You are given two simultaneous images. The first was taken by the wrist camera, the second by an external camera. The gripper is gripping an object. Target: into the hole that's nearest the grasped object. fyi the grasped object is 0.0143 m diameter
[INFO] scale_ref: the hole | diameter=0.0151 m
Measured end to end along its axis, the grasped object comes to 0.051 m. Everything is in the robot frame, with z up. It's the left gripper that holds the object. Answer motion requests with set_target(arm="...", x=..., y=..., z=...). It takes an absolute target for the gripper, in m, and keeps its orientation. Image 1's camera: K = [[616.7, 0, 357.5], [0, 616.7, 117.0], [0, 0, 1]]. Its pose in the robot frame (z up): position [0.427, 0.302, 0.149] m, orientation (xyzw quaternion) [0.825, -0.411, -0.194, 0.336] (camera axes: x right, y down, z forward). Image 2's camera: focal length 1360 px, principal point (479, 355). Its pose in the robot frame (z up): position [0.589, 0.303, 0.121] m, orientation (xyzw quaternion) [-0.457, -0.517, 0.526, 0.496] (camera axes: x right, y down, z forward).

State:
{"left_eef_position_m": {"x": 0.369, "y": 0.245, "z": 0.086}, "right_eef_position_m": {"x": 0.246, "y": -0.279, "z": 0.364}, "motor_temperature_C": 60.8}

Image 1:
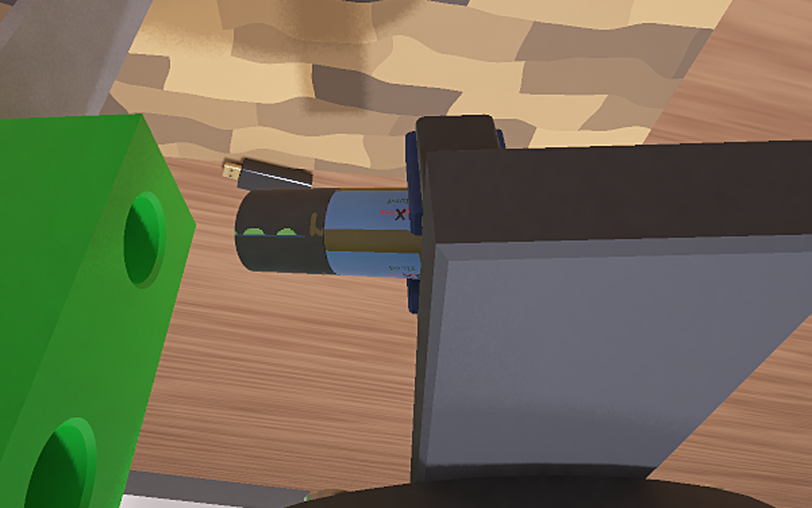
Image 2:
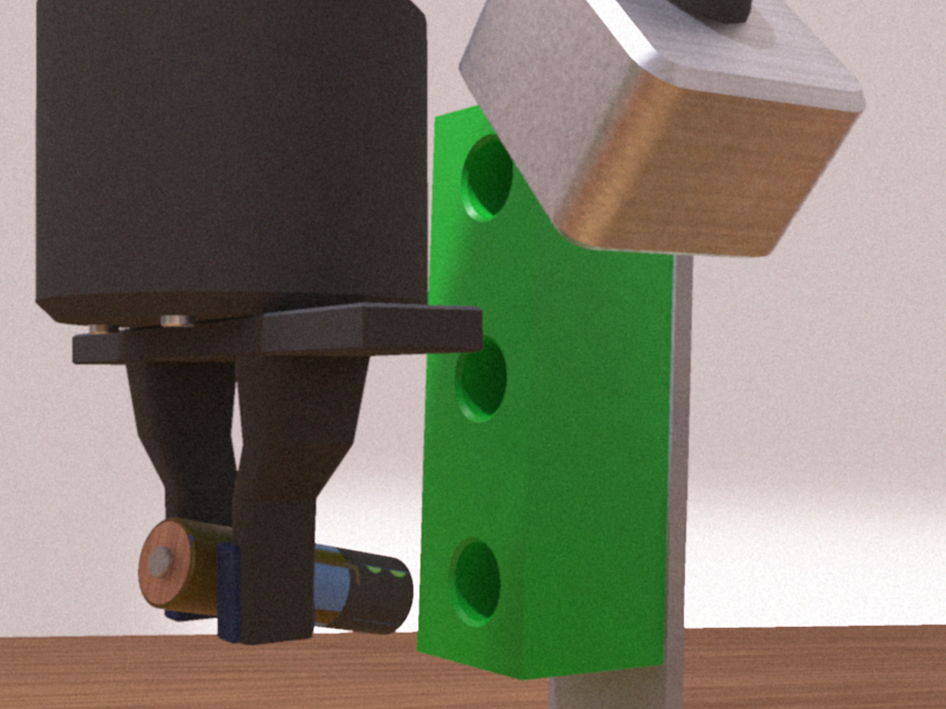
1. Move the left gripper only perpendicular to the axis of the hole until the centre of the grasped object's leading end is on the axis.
set_target(arm="left", x=0.369, y=0.245, z=0.088)
